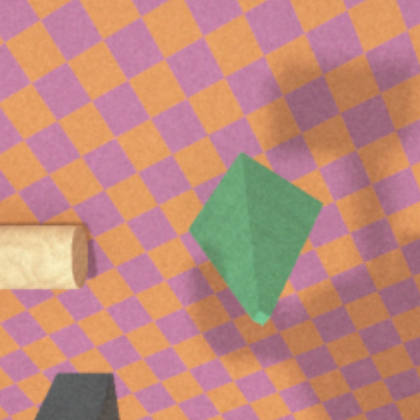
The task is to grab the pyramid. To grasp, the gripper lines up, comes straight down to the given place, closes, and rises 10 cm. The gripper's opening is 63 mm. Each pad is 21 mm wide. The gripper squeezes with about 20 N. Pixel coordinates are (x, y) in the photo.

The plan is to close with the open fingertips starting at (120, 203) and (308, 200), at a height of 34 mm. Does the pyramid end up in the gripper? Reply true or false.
false
